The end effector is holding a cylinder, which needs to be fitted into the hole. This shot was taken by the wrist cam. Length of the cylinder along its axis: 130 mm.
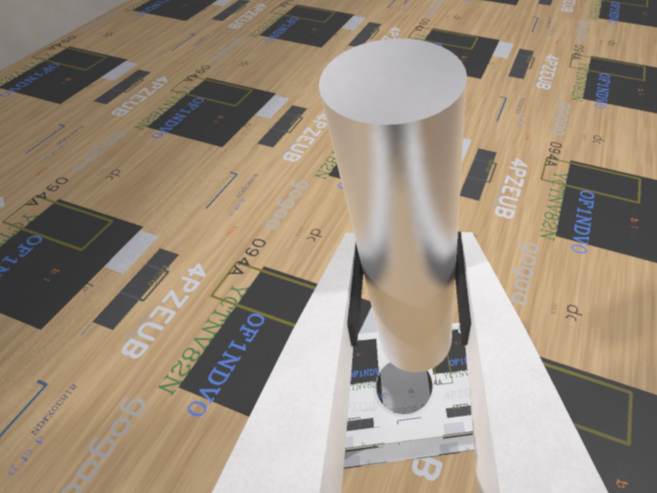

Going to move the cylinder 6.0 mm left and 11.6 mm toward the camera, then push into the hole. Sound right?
No. That move goes the wrong way. Swing the cylinder's rear end 3 deg right and 2 deg away from the camera, pivoting on its leading end. Shift the cylinder 6.0 mm left and 11.6 mm away from the camera. Then slide it straight in.
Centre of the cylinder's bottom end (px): (415, 337)
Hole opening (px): (404, 384)
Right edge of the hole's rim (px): (432, 383)
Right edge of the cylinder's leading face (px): (451, 336)
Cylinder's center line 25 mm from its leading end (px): (413, 310)
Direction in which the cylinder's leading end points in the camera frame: [0.04, 0.63, 0.78]
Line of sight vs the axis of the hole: 21 deg
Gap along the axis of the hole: 85.1 mm
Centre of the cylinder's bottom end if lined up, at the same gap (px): (402, 313)
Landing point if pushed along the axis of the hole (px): (414, 403)
